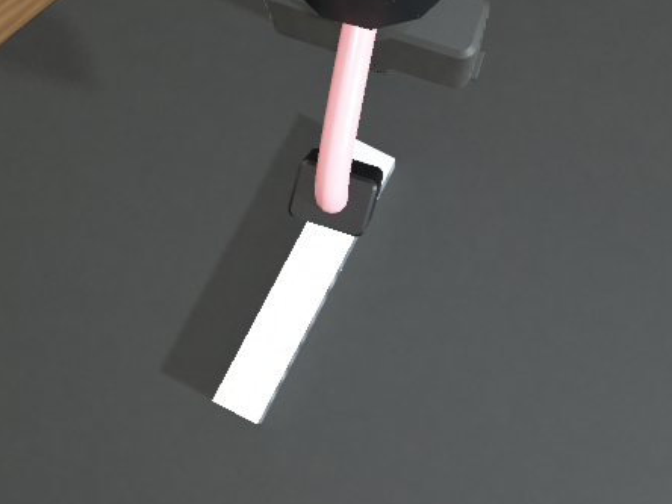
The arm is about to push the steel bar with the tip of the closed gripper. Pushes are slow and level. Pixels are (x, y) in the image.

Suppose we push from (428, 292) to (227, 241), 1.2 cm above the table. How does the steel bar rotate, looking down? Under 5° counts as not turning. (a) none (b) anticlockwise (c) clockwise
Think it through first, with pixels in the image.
In the image, it goes mostly left.
The center of mass is at (307, 279).
The push's line passes above the center of mass.
Pushing left, above the center of mass, turns it counterclockwise.
Answer: b
